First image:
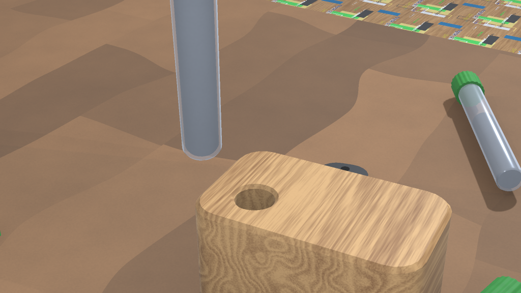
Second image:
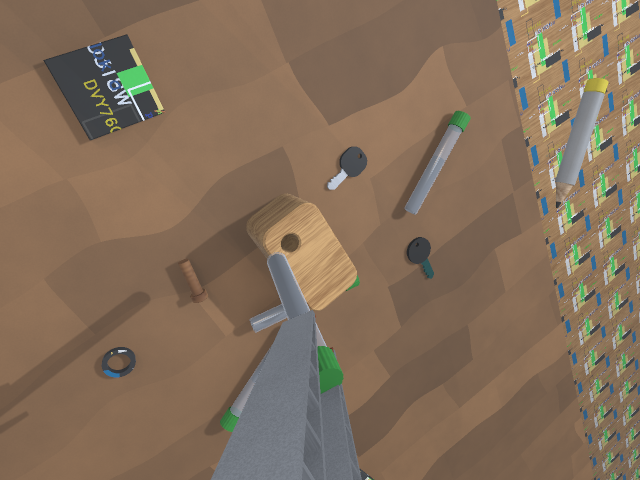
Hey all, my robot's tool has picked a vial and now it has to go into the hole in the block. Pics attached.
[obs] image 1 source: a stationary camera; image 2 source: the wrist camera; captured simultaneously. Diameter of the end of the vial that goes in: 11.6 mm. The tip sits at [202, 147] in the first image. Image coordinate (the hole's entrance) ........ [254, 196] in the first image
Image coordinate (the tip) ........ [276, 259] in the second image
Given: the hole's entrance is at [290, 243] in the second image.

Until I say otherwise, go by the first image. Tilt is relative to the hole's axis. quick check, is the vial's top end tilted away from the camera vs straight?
no

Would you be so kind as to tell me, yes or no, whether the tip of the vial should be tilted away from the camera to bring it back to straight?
No

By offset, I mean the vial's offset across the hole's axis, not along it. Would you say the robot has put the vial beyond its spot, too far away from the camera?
No

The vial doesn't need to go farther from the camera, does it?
Yes, it does.

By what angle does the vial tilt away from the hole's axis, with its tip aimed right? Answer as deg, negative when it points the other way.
0
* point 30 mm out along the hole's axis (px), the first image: [253, 112]
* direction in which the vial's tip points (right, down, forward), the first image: [-0.01, 0.72, 0.70]
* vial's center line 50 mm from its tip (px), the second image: [298, 312]
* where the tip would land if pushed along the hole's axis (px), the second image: [264, 248]
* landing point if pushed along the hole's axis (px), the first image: [205, 215]

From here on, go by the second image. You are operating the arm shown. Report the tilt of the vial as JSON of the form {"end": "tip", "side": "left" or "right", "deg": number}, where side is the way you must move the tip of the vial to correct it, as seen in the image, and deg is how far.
{"end": "tip", "side": "left", "deg": 6}

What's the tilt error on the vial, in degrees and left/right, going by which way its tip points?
6° right
